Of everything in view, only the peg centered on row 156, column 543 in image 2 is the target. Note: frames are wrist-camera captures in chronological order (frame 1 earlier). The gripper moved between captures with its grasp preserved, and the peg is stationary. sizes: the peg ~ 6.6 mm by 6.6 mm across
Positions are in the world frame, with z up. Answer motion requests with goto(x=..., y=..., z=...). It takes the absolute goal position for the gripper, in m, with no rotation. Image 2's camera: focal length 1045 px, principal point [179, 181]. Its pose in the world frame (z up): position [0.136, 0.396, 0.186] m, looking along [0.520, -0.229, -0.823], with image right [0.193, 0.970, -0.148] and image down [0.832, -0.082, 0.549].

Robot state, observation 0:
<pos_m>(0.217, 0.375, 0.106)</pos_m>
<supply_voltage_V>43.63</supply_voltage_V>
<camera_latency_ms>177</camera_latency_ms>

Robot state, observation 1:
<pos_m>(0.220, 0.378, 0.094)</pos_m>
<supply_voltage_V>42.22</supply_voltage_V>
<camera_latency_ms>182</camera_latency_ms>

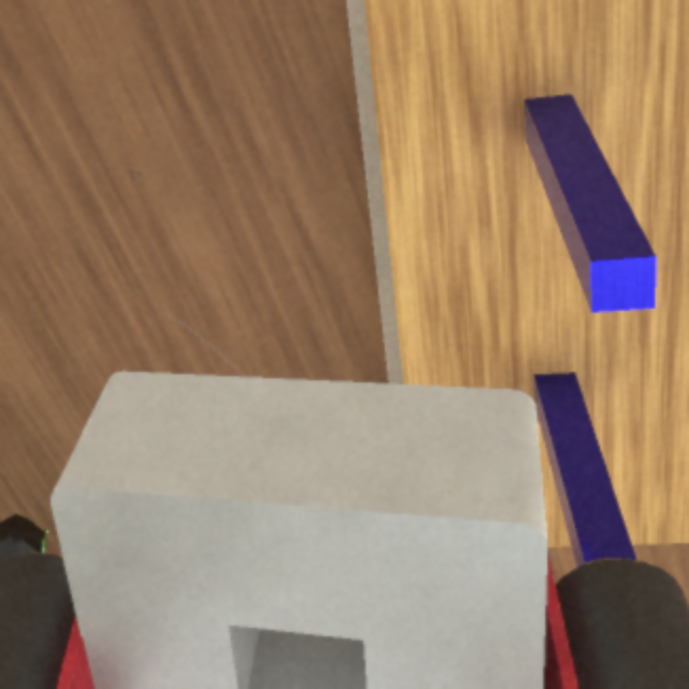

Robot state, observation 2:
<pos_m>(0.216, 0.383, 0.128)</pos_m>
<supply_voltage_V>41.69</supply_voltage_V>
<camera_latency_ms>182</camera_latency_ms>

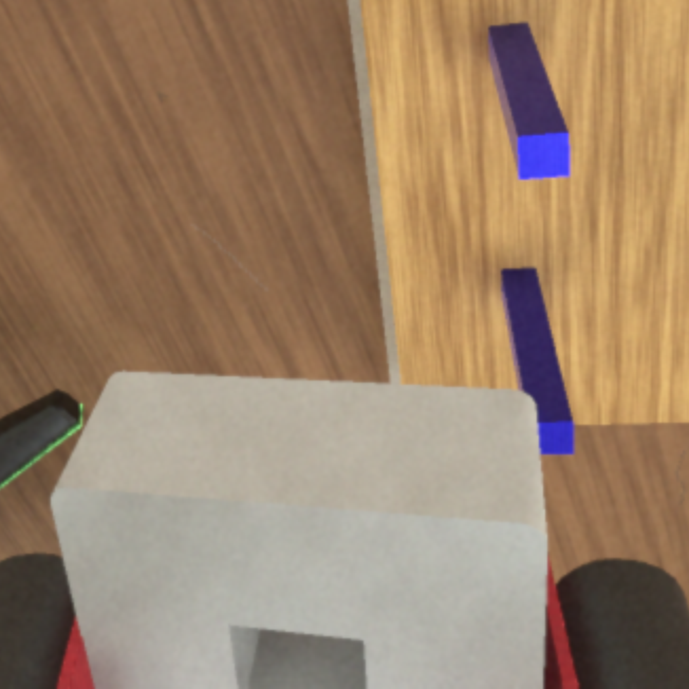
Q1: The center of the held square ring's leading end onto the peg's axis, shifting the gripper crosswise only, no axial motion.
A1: goto(x=0.213, y=0.410, z=0.128)
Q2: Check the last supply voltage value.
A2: 41.69 V
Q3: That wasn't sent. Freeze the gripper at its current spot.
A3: goto(x=0.216, y=0.383, z=0.128)
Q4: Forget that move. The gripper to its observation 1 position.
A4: goto(x=0.220, y=0.378, z=0.094)
